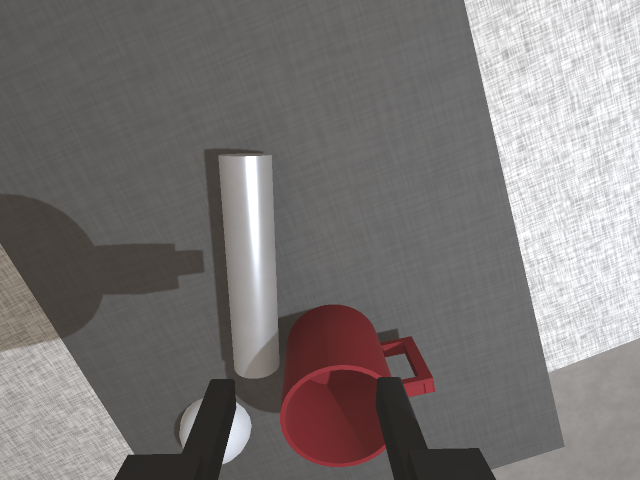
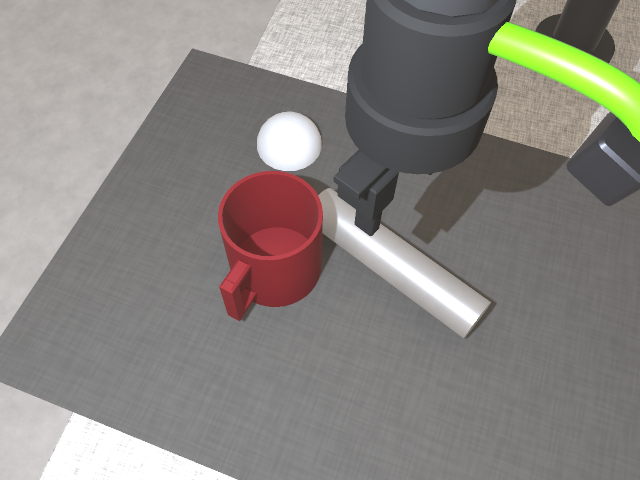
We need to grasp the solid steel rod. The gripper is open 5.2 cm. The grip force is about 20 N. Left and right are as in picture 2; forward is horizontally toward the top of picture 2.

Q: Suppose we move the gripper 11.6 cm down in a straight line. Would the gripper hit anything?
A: No.
